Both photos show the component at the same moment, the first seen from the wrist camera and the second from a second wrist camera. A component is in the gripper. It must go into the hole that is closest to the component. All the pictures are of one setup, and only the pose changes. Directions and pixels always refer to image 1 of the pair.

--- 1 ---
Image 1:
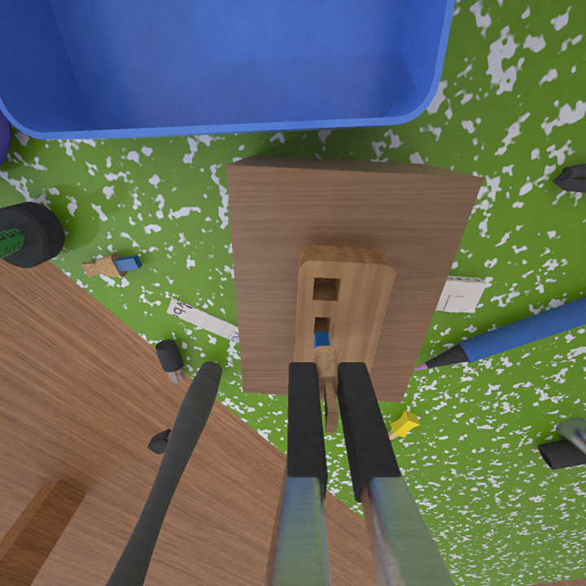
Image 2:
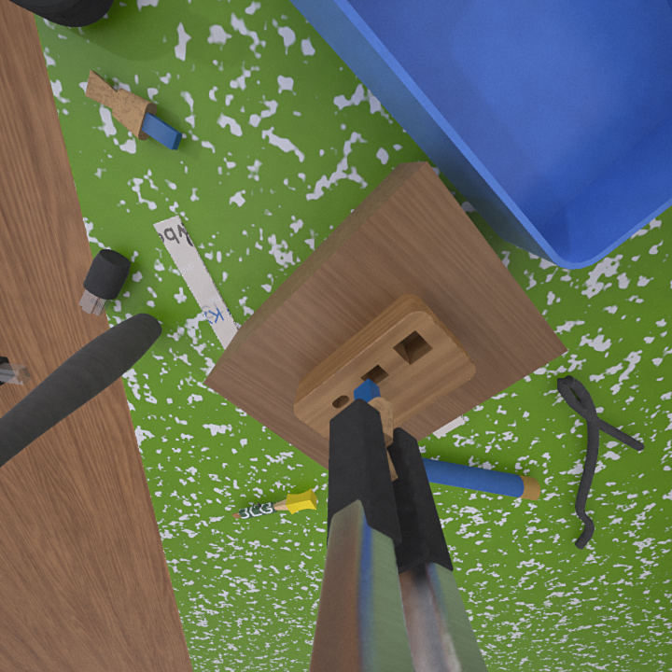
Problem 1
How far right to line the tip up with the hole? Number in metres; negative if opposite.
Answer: 0.0010
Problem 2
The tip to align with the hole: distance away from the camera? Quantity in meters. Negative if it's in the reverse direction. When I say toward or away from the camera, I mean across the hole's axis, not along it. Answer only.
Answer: -0.0044
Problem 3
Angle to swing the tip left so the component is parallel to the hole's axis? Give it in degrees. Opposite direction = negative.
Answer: -2.3
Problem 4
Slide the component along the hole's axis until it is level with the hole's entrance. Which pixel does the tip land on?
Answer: [320, 333]

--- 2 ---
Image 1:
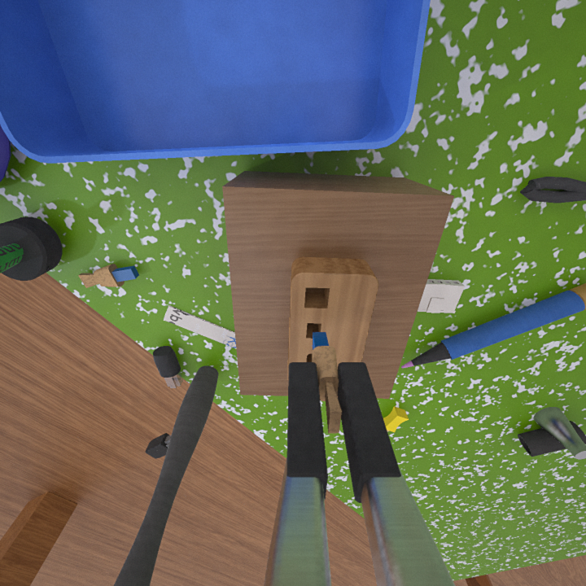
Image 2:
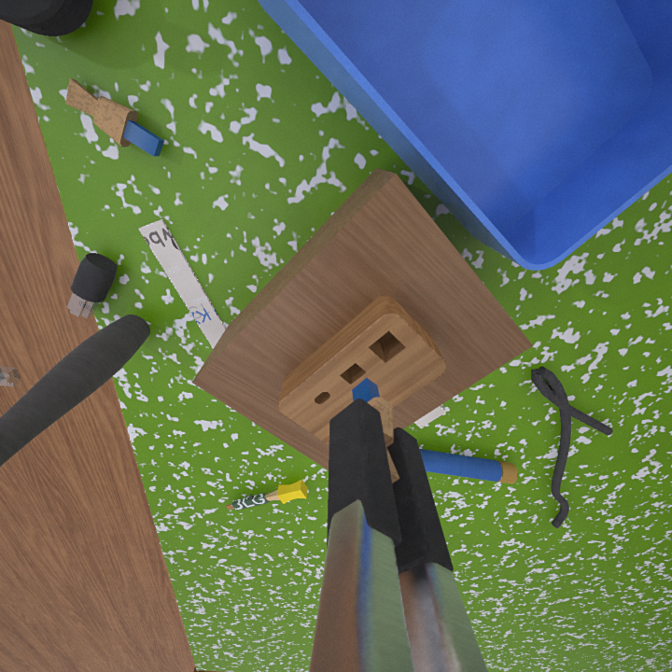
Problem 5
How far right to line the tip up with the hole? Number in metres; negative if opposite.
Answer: -0.0019
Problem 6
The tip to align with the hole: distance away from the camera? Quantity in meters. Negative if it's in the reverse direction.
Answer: 0.0038
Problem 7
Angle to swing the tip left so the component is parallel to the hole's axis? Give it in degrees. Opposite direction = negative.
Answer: -2.3
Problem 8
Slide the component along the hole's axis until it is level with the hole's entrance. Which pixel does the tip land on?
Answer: [316, 324]

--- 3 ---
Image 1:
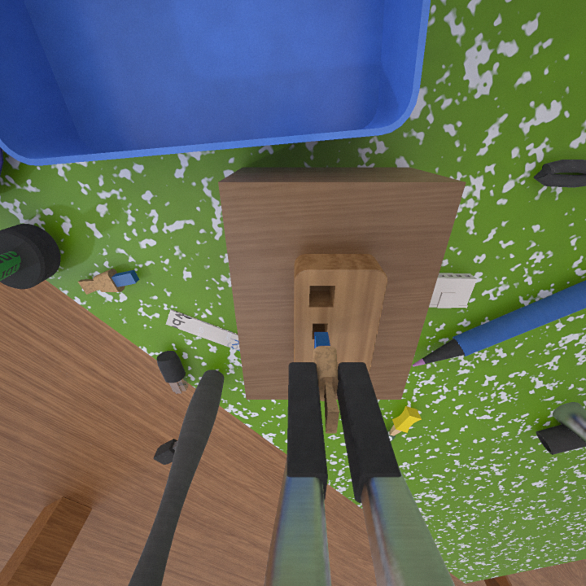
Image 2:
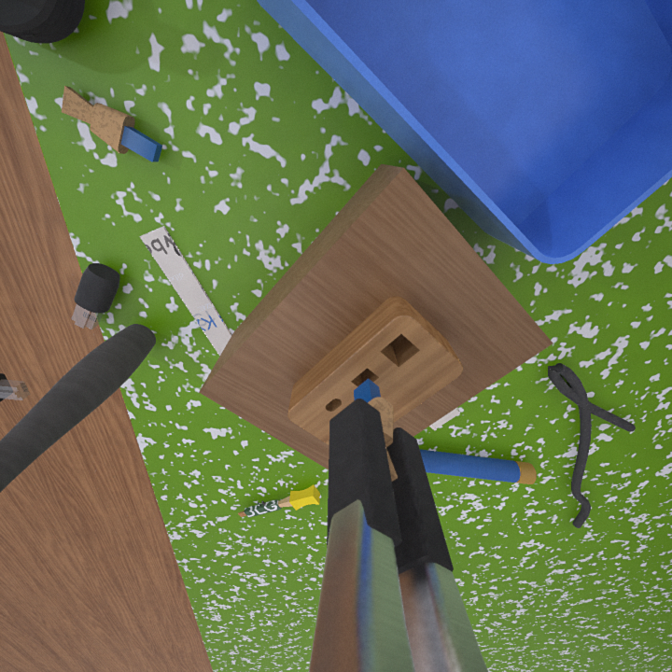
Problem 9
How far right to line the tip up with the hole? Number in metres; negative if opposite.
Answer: 0.0000
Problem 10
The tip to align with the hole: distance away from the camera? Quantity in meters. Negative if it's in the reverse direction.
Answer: 0.0000
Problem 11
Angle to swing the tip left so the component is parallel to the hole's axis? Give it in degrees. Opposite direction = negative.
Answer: 0.0
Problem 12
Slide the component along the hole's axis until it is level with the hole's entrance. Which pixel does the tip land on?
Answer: [319, 331]
